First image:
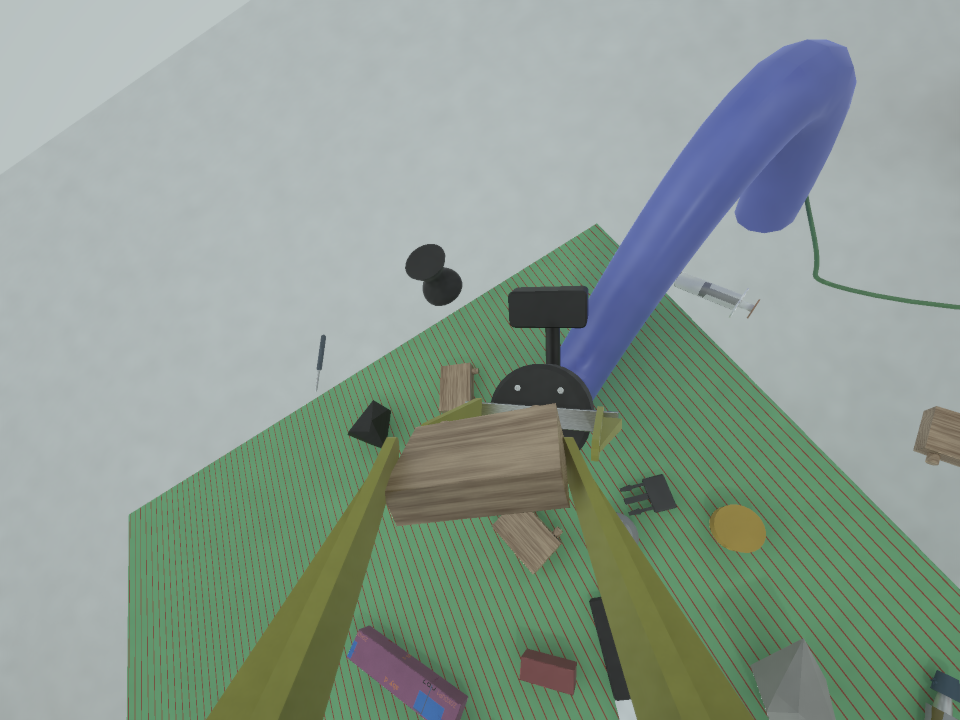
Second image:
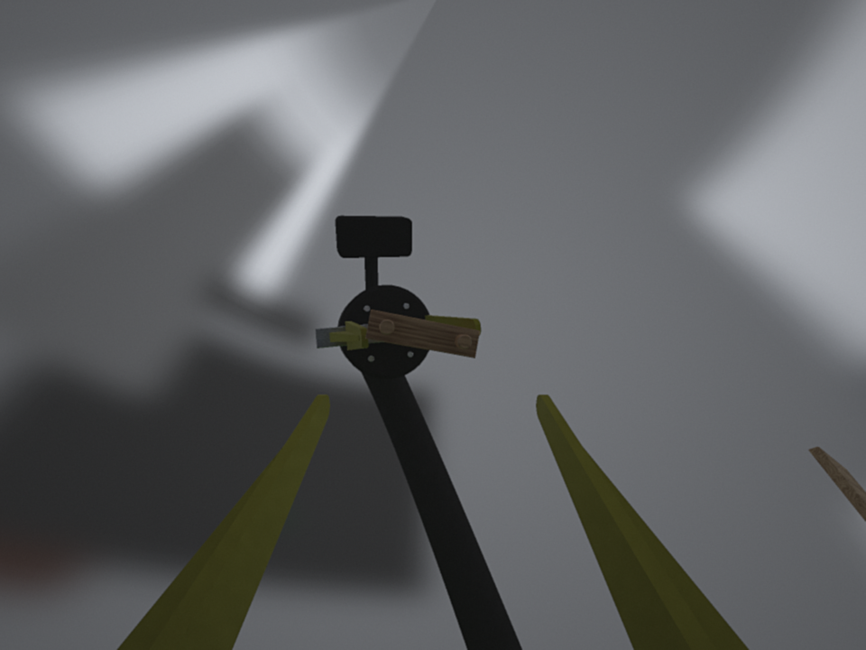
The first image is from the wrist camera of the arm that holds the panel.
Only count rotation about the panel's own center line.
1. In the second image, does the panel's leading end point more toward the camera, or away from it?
toward
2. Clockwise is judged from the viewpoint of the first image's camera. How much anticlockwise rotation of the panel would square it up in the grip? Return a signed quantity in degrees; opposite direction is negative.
-16
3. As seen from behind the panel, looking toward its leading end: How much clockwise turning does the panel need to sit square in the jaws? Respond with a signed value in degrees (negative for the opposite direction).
16
